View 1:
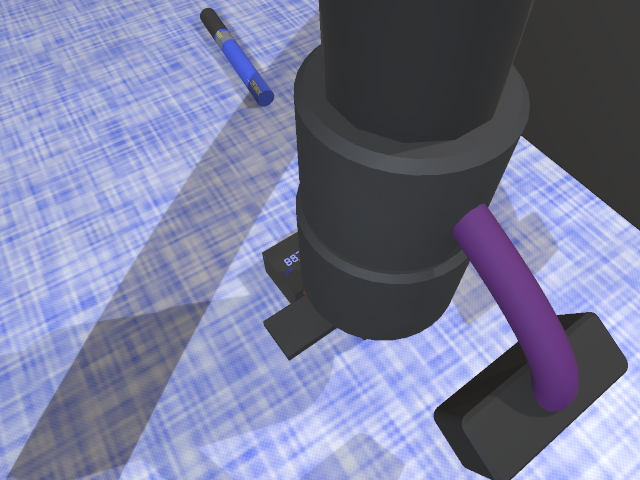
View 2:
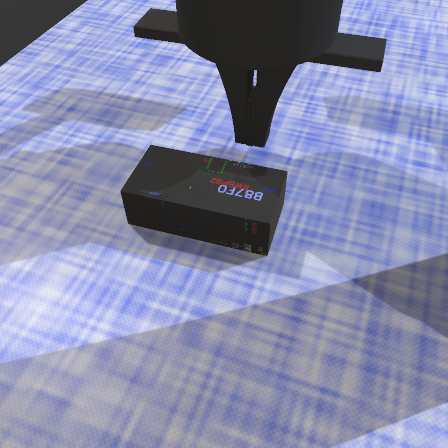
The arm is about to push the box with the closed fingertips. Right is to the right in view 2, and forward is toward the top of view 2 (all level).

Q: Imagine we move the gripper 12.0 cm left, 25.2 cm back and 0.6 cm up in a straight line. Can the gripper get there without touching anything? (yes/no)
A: no
